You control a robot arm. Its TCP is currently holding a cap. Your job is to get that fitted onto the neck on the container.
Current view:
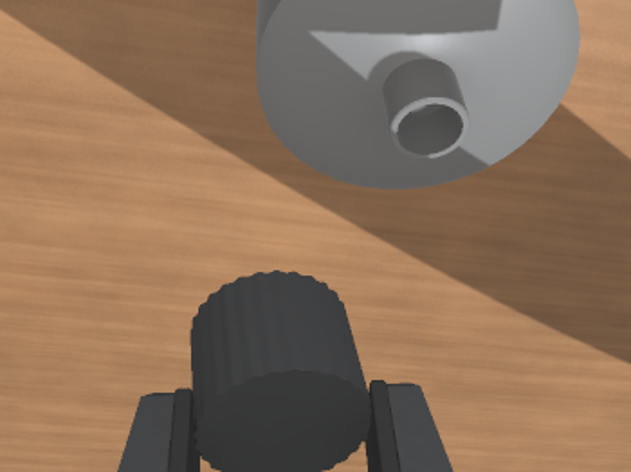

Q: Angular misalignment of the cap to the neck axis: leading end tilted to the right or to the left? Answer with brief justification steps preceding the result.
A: Leading end at x=269, y=329
10 mm back along its center line: x=281, y=403
If it were straight, that would be at x=270, y=412
The difference has a component of 12.8 px to the right
At about 9.96 px/mm, that's 12.8 / 9.96 = 1.3 mm
Its back end leans asin(1.3 / 10) = 7° that way, so its leading end points to the left
=> Left
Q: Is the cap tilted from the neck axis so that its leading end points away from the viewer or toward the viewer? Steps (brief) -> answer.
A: If it were straight, the cap would be seen about 55° from end-on
It's seen about 47° from end-on
Its back end leans 55 - 47 = 8° toward the viewer, so its leading end points away from the viewer
=> Away
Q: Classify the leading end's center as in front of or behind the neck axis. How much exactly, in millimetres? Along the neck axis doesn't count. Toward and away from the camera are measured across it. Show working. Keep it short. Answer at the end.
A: Leading end at x=269, y=329, neck at x=429, y=130
Gap along the axis ≈ 40.7 mm
Pushed straight on, it lands at x=266, y=101
Its miss has a component of 52.3 px toward the viewer
Scale that way ≈ 5.12 px/mm
Offset = 52.3 / 5.12 = 10.2 mm
=> In front, 10.2 mm
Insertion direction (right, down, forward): [-0.03, -0.71, 0.70]
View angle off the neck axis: 41°
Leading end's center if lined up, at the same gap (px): x=486, y=354
